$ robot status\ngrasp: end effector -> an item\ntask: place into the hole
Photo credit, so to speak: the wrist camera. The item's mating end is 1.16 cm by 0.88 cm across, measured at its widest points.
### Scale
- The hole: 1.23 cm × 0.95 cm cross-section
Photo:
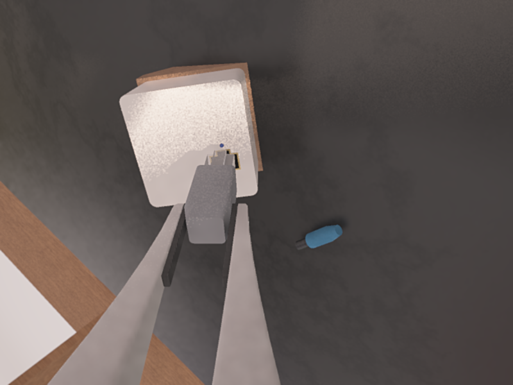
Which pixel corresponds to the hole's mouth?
(225, 162)

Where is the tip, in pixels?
(221, 160)

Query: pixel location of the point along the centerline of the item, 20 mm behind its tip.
(215, 186)

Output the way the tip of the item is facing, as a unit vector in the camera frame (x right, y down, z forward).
[0.03, -0.58, 0.81]

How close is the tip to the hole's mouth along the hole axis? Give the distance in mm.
9.5 mm

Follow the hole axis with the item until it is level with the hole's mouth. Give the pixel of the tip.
(223, 152)

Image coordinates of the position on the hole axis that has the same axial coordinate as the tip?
(223, 170)

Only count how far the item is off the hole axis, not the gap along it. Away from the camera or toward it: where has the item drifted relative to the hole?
Toward it

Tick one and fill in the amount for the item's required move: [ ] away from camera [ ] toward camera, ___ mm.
Away from camera, 4.6 mm

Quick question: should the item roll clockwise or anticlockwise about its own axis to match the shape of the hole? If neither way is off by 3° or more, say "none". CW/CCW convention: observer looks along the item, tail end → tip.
Anticlockwise

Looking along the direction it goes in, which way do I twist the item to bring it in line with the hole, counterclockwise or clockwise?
Twist it 7° counterclockwise.

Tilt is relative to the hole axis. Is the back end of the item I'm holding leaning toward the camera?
No.

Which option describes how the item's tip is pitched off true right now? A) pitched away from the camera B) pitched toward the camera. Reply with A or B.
B
